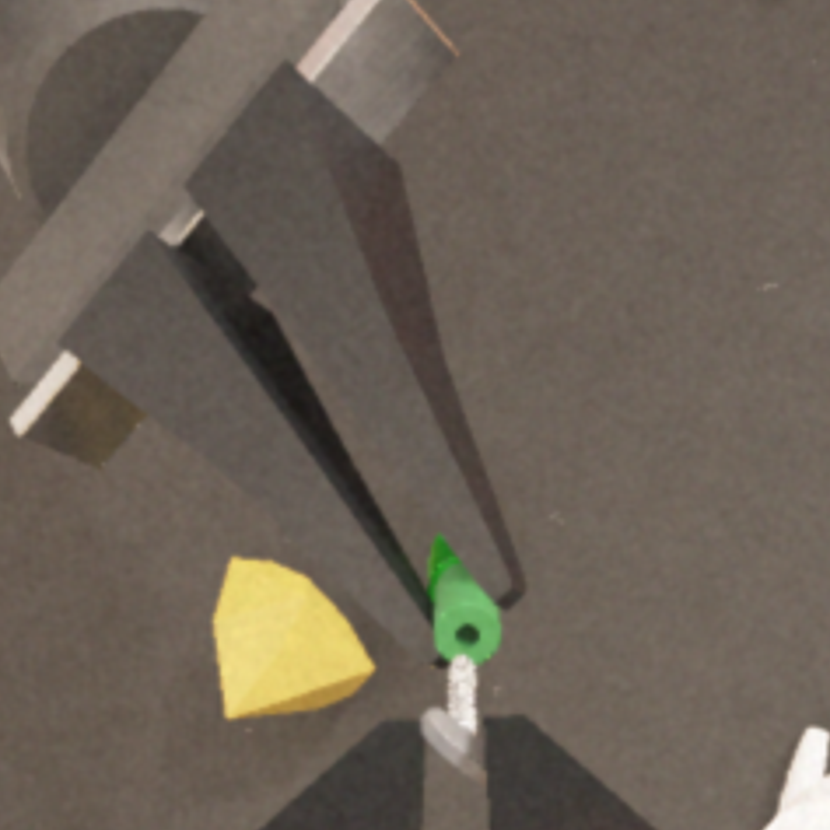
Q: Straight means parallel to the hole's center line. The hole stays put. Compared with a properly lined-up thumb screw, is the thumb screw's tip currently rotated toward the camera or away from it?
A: The tip is rotated 4° away from the camera.
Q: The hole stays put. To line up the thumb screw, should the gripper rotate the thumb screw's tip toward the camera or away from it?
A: Rotate the tip 4° toward the camera.
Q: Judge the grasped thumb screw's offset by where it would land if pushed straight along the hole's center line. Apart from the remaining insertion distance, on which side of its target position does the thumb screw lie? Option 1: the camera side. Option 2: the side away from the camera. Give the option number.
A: 2
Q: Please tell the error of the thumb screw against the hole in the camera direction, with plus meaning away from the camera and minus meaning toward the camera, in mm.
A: +5 mm
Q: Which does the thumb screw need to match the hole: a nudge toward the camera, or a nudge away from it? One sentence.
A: It needs a nudge toward the camera.
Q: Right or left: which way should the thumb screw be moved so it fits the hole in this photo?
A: right
